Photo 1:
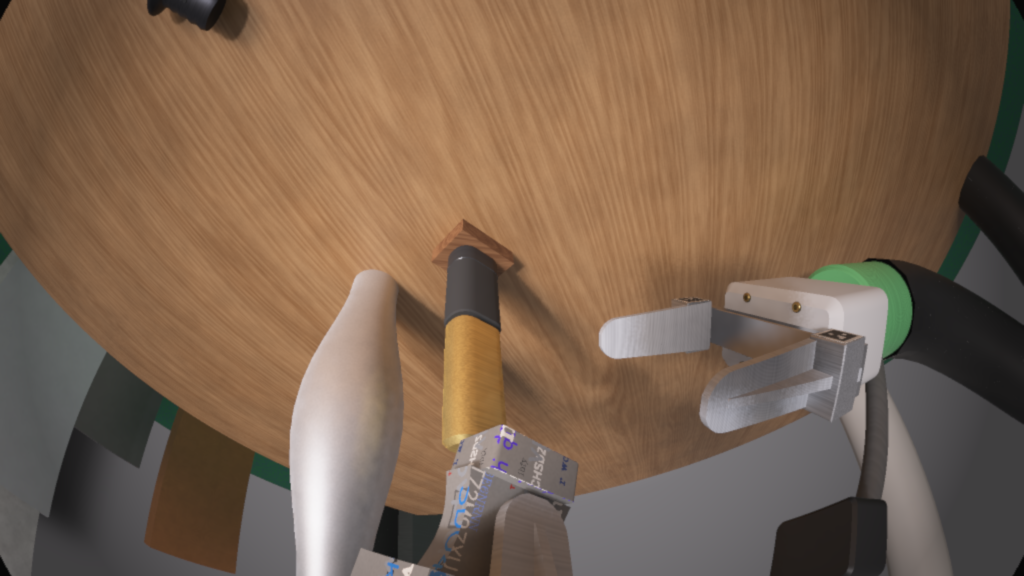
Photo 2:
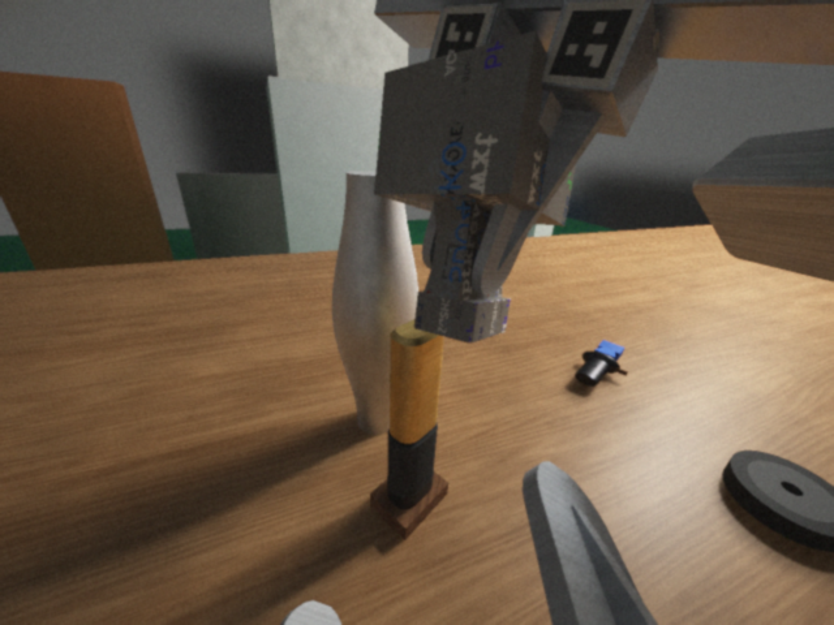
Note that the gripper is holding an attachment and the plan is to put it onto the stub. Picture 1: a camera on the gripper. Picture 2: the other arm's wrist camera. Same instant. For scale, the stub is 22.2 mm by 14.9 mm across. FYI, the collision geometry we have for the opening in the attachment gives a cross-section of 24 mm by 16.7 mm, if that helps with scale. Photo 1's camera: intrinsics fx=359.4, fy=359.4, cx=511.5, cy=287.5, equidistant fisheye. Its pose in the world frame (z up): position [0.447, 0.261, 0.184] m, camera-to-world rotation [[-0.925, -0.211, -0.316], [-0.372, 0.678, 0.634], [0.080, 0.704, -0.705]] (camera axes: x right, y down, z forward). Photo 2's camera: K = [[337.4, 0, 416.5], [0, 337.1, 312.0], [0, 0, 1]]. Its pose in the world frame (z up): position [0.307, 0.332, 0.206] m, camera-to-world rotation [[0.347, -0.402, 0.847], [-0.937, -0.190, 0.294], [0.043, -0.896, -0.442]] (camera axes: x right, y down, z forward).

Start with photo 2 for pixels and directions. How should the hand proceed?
Swing the attachment's back end 3° to the left and 17° nearer to the camera, pivoting on its leading end. Roll it 5° clockwise, as seen from its back end. Shift the attachment 15.4 mm to the left and 11.3 mm further from the camera. Then guide it straight on.
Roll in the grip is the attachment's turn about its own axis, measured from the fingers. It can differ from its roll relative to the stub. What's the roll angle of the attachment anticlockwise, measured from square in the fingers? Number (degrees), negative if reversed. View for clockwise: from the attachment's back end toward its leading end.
1
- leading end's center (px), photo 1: [519, 453]
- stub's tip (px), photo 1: [476, 451]
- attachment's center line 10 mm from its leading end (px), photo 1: [512, 485]
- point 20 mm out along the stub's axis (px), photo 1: [478, 510]
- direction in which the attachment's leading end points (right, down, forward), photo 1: [0.20, -0.63, 0.75]
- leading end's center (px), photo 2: [461, 330]
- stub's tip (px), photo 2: [418, 327]
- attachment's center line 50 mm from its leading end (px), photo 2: [483, 174]
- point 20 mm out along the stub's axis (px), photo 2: [420, 277]
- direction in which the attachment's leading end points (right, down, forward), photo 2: [-0.11, 0.98, 0.17]
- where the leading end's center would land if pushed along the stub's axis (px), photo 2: [459, 346]
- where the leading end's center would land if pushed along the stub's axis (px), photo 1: [517, 432]
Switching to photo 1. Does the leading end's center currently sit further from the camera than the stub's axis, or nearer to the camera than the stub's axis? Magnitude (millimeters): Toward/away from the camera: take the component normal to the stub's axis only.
nearer, 14.1 mm
